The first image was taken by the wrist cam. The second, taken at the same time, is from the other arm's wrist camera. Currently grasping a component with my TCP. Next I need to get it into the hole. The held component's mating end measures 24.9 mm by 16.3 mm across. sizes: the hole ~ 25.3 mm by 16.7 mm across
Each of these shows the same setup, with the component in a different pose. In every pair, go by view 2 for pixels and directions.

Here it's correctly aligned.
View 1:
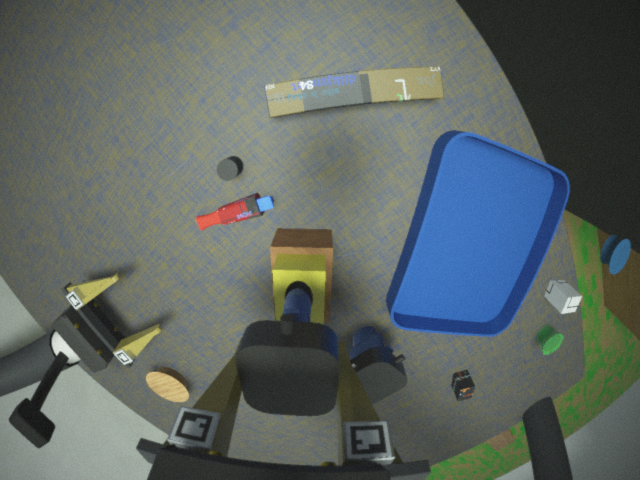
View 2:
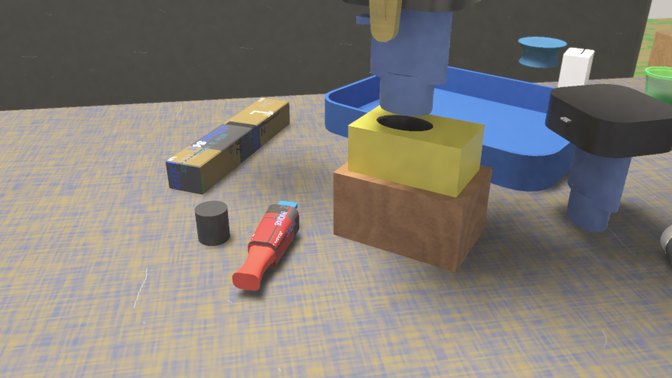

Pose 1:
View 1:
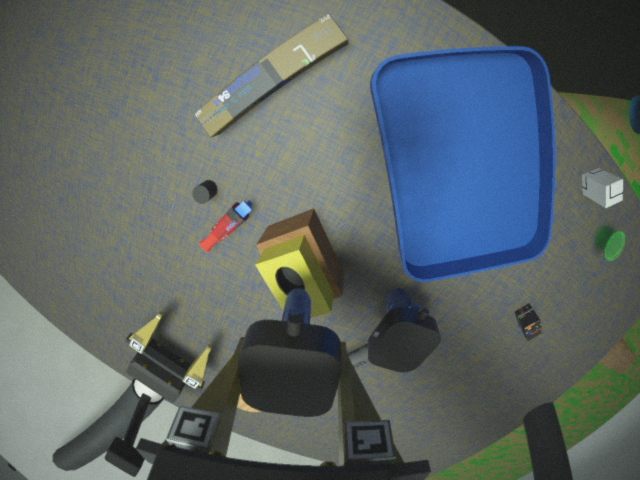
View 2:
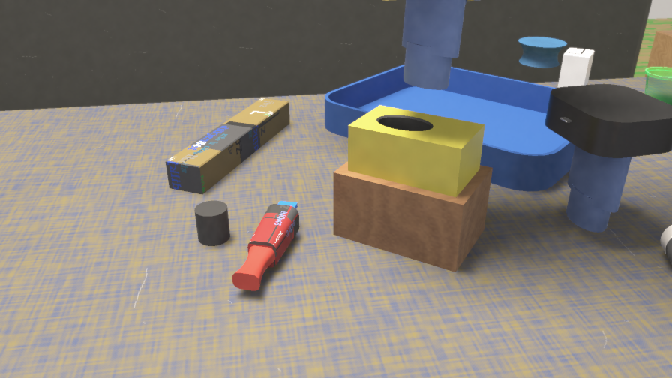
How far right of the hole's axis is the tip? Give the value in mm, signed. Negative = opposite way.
8.0
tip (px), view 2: (425, 84)
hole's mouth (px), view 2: (404, 122)
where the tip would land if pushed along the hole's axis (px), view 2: (422, 121)

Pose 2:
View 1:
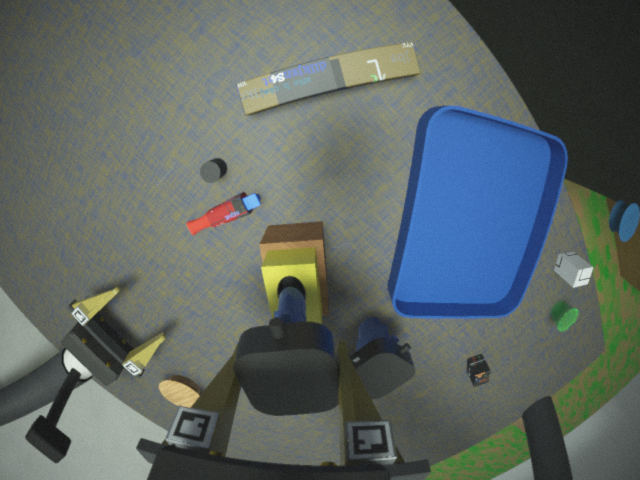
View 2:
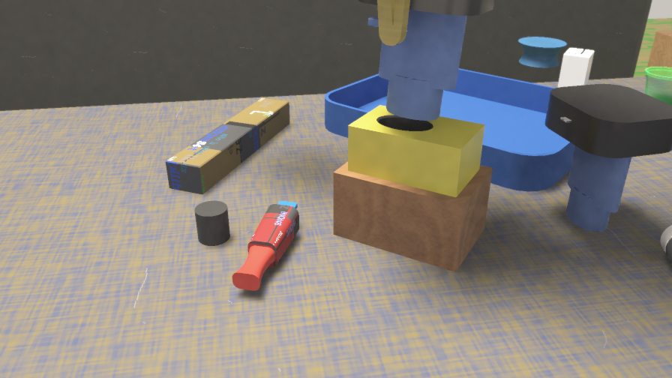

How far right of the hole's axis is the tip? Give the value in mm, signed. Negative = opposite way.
3.2
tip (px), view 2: (412, 113)
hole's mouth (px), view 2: (404, 122)
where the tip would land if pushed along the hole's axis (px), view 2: (411, 123)
